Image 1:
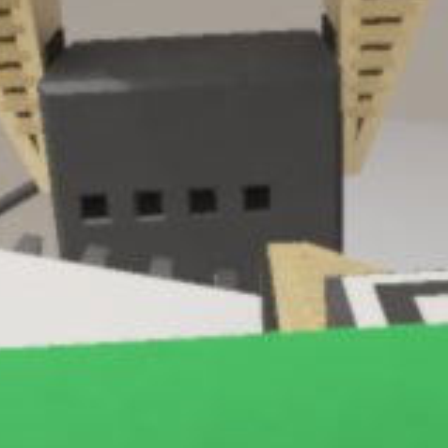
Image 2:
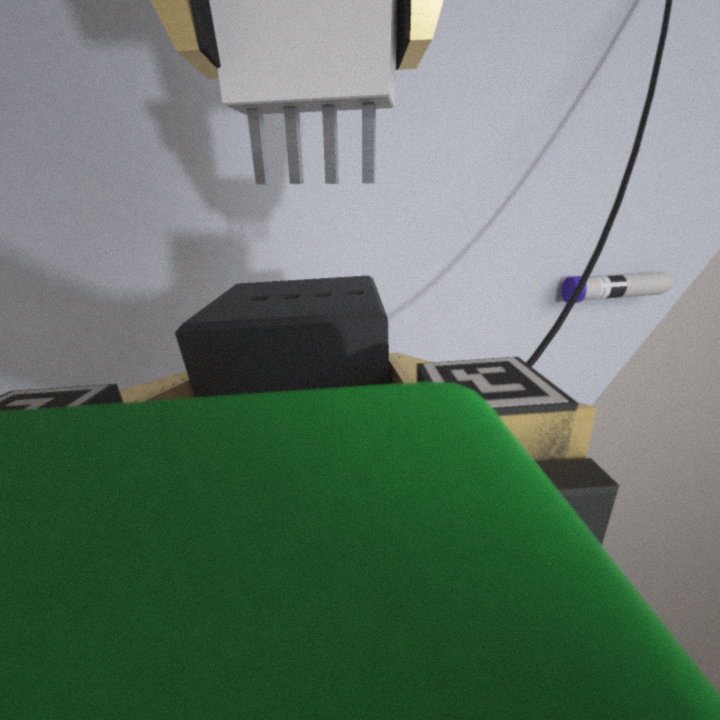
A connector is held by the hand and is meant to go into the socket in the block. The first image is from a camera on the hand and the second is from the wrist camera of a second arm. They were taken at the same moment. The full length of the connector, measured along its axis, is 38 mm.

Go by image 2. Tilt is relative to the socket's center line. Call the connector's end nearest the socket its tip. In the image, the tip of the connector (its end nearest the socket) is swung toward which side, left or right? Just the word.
left
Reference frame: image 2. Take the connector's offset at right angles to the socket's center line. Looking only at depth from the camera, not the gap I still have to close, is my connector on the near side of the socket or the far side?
It's on the near side.
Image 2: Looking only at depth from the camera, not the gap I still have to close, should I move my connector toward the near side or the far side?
Toward the far side.
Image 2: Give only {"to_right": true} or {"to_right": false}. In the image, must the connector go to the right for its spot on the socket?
{"to_right": false}
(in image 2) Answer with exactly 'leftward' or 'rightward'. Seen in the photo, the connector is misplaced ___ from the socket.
rightward
